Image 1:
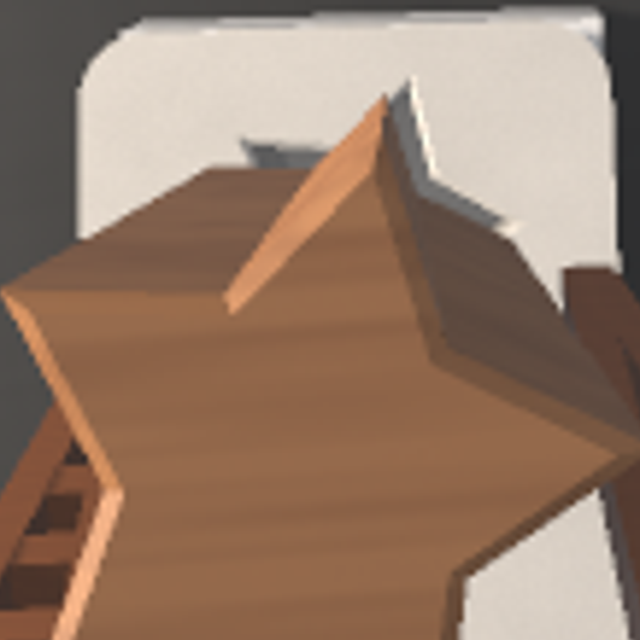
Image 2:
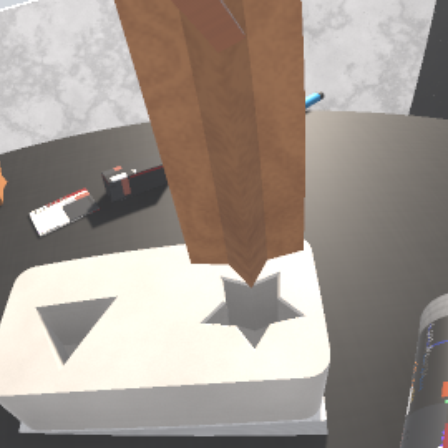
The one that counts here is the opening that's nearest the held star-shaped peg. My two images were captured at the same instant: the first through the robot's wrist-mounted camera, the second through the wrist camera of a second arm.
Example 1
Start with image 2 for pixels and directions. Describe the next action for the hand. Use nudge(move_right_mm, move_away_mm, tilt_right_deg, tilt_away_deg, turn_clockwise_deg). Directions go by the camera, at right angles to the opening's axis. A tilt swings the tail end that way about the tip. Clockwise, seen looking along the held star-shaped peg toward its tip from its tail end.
nudge(0.0, 0.0, 0, 3, 3)
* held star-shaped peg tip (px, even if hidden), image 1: (348, 250)
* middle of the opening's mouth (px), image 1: (367, 227)
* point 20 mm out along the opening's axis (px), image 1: (357, 239)
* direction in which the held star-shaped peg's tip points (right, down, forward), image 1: [0.03, 0.07, 1.00]
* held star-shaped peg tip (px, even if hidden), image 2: (245, 245)
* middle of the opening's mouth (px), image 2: (252, 305)
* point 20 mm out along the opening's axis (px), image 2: (248, 274)
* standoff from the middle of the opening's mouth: 35.4 mm
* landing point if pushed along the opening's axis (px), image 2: (252, 305)
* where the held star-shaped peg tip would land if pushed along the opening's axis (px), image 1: (367, 227)
